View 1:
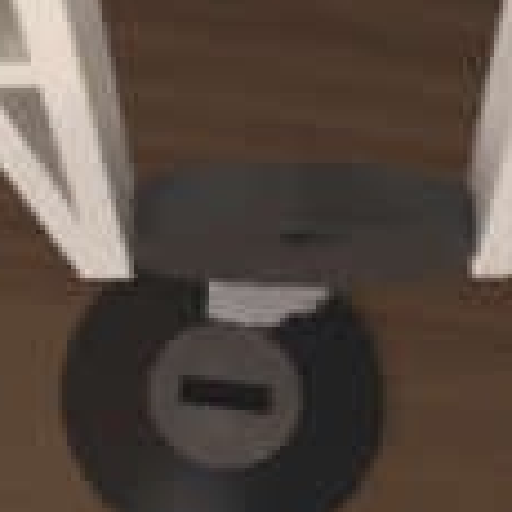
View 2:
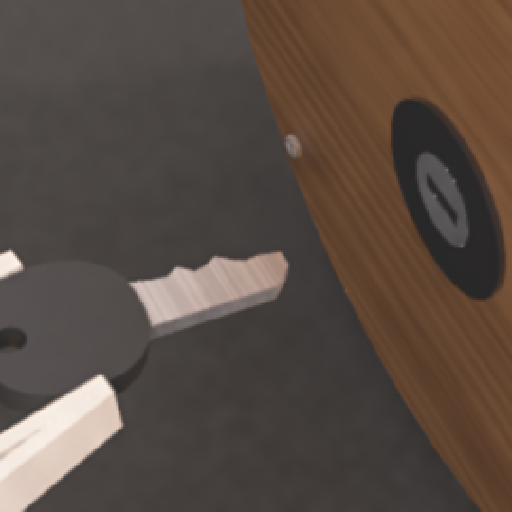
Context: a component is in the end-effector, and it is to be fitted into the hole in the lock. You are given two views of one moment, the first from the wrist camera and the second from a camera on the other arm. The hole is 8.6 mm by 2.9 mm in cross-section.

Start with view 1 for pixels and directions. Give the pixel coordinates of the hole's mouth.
(225,394)
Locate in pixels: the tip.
(257,308)
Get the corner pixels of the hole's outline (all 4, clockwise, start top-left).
(180,374), (272,386), (269,415), (177,403)
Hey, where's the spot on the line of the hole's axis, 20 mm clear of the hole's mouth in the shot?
(250,321)
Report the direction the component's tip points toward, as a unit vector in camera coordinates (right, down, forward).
[-0.10, -0.01, 0.99]
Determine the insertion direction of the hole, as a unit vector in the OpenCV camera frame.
[-0.13, 0.19, 0.97]
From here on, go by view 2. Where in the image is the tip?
(283,264)
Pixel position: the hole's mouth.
(442,199)
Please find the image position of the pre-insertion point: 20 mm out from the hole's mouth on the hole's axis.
(315,254)
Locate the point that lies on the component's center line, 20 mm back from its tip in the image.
(142,308)
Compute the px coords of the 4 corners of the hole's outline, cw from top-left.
(427,171), (458,215), (456,227), (426,184)
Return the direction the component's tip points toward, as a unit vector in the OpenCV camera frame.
[0.81, -0.15, 0.56]
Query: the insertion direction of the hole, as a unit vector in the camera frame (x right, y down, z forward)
[0.85, -0.30, 0.42]
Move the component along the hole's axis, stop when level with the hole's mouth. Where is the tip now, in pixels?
(442,195)
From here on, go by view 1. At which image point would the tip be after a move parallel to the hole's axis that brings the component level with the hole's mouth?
(225,402)
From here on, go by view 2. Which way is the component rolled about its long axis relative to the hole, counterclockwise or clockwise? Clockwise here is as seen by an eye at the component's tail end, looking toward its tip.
counterclockwise
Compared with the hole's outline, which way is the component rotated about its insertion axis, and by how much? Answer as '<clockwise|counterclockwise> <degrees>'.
counterclockwise 6
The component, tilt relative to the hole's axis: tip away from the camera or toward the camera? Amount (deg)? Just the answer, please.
away, 10°
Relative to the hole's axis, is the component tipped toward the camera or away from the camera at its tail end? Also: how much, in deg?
toward, 10°
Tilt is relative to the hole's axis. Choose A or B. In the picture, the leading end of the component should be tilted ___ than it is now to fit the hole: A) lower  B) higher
B
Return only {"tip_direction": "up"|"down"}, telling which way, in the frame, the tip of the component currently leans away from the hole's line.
{"tip_direction": "down"}
